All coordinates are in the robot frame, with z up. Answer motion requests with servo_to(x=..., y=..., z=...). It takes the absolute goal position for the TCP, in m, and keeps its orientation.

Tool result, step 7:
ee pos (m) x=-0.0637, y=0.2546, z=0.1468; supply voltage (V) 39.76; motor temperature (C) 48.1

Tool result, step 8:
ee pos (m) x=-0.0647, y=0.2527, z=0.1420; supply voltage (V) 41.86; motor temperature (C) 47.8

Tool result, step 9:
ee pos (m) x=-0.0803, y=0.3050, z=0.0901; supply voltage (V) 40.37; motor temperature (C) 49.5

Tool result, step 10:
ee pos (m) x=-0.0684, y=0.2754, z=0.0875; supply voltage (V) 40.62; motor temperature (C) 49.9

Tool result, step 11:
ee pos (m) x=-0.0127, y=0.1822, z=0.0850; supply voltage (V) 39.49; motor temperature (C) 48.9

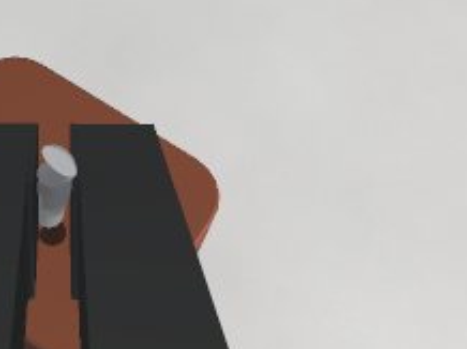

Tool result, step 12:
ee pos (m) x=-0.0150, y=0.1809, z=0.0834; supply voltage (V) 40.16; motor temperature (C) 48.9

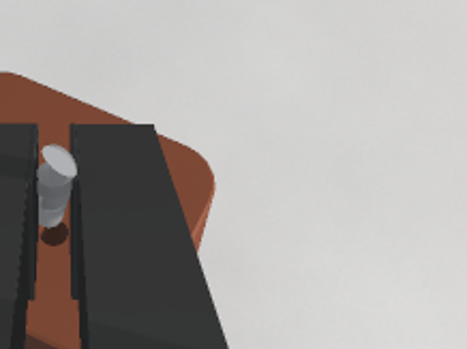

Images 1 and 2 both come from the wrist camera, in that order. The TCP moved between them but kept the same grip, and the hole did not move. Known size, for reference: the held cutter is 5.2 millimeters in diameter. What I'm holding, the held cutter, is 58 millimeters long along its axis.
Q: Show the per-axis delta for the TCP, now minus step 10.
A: x=0.0534, y=-0.0945, z=-0.0041
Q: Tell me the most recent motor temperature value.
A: 48.9 C
